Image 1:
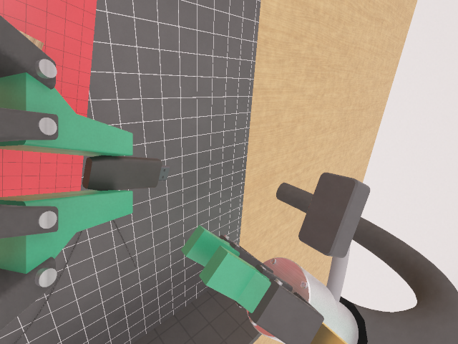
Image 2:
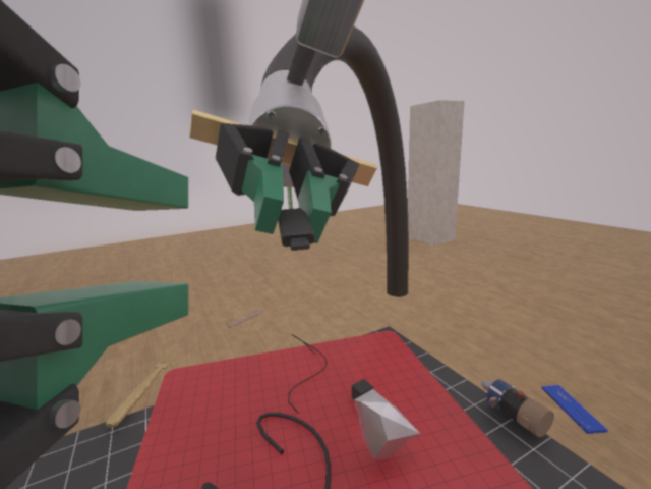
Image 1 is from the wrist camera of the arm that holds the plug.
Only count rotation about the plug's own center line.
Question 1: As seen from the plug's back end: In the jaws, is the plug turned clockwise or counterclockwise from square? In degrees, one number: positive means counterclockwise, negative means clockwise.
-18.5
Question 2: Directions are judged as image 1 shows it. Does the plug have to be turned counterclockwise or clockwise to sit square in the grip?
counterclockwise
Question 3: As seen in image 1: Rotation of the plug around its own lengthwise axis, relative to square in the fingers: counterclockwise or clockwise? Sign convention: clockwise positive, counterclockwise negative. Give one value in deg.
+18.5
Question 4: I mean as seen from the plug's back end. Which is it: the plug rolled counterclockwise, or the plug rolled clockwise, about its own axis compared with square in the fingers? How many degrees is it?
clockwise, 18.5 degrees
